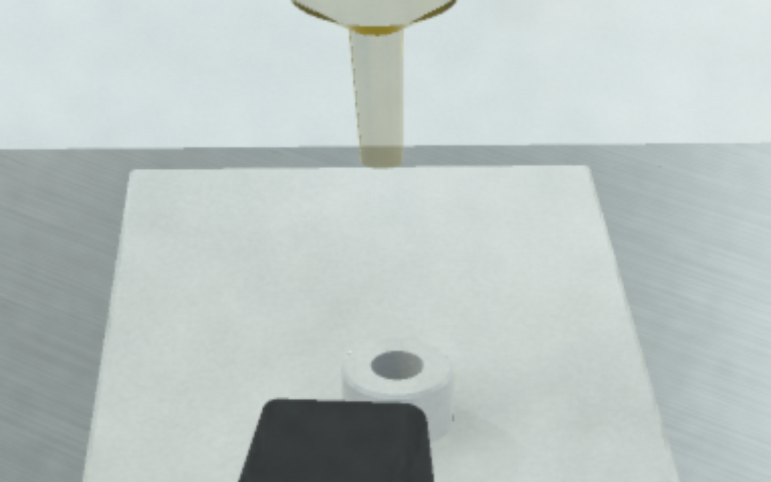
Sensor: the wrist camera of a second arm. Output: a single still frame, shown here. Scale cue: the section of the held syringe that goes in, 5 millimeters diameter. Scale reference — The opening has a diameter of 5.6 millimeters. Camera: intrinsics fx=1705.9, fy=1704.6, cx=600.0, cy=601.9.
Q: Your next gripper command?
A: Move the held syringe 1.0 mm to the right. Then guide it straight in.
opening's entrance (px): (397, 365)
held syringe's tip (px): (381, 159)
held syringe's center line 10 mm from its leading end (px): (377, 59)
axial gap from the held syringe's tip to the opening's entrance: 22.9 mm
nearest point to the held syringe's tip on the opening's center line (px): (392, 162)
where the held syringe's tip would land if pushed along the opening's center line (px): (387, 362)
